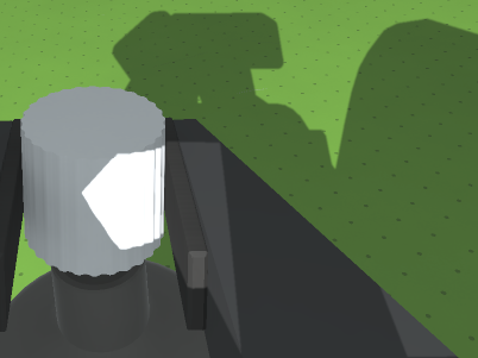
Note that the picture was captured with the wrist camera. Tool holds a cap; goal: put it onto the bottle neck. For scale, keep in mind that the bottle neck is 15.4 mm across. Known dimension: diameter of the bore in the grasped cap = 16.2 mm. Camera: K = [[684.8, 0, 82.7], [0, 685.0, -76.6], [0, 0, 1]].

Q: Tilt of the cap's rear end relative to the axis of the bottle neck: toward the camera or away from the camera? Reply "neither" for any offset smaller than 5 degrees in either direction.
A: neither

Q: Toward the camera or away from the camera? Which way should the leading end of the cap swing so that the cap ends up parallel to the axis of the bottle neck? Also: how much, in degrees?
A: Away, 1 degree

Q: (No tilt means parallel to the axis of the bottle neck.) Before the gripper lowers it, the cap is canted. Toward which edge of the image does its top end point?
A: Right

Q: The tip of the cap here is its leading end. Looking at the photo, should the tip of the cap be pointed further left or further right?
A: It should be pointed further right.

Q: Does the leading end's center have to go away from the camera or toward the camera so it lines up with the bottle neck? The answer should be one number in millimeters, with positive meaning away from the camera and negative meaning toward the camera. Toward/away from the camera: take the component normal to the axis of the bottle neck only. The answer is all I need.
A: 2

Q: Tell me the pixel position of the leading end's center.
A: (93, 225)

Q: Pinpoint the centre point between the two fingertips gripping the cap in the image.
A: (92, 146)

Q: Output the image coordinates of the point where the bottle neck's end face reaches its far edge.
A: (94, 223)

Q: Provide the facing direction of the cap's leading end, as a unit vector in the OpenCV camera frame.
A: [0.01, 0.97, 0.23]

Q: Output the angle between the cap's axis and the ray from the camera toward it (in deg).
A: 53 degrees

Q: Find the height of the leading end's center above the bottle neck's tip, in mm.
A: 7 mm

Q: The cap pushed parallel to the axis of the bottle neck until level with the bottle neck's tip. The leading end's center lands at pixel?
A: (97, 263)
